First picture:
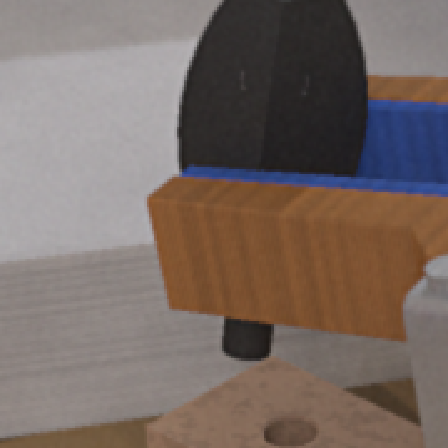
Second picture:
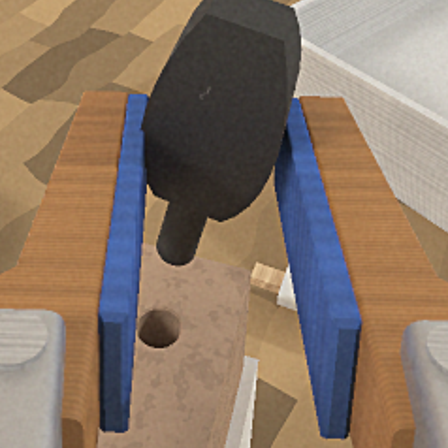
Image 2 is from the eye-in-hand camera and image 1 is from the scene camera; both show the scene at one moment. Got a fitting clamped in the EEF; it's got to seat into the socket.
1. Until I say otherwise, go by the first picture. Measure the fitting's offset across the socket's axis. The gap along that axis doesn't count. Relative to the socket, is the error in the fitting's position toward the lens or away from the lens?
Away from the lens

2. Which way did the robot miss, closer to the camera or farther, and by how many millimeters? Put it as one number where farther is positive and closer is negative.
+4.7 mm

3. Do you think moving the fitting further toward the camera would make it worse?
No

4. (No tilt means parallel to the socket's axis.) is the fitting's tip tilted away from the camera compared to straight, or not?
no

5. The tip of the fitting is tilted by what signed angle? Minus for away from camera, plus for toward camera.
+7.2°

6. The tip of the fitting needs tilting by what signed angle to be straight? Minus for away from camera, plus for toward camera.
-7.2°

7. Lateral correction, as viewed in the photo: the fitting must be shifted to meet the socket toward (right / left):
Right

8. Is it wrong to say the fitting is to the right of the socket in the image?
Yes

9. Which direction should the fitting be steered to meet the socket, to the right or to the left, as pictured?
It should be steered to the right.

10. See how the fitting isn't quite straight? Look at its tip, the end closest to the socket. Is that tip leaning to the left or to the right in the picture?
Left

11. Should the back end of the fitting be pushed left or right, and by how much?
Left, 9.2°

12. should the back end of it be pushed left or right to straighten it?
left
